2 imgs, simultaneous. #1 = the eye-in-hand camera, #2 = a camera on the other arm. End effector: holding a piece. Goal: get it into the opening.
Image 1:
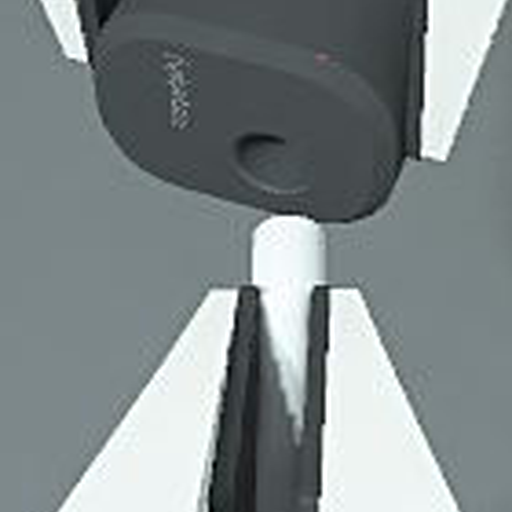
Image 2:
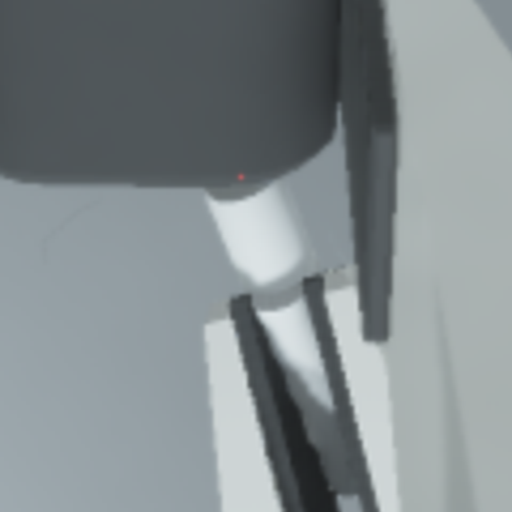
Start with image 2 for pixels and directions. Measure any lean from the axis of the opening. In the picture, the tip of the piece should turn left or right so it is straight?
right
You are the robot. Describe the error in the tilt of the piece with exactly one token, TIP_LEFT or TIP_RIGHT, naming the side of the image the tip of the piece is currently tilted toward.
TIP_LEFT
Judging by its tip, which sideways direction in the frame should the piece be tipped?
Right
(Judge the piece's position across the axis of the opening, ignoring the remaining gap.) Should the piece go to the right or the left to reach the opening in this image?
The left
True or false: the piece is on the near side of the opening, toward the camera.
False
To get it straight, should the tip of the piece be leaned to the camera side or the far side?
Lean it 6° to the far side.
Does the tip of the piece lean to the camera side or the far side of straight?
It leans to the camera side, by 6°.
